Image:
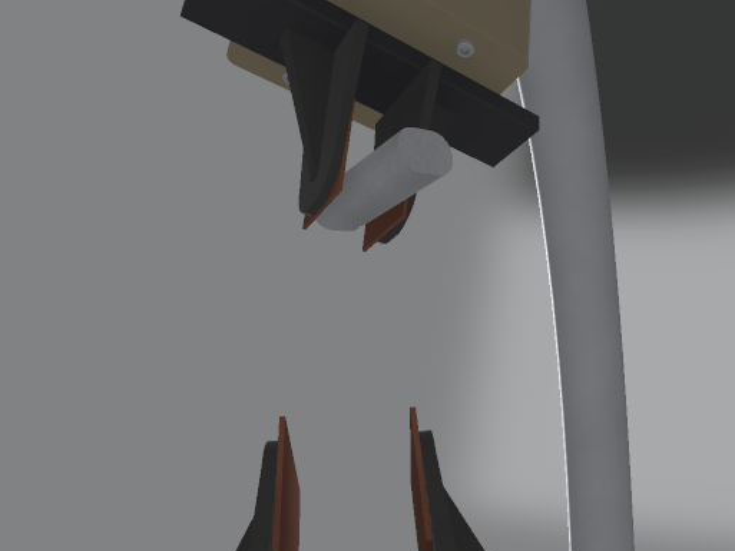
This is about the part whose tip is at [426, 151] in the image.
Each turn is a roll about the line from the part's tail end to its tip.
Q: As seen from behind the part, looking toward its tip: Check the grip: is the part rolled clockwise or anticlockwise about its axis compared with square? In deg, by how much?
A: clockwise, 20 degrees
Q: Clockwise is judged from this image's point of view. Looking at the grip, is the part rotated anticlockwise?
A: yes
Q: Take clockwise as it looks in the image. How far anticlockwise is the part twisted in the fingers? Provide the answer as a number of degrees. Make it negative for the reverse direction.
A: 20
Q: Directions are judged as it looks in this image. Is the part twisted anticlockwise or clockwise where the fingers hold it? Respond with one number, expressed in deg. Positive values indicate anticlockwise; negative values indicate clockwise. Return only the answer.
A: 20
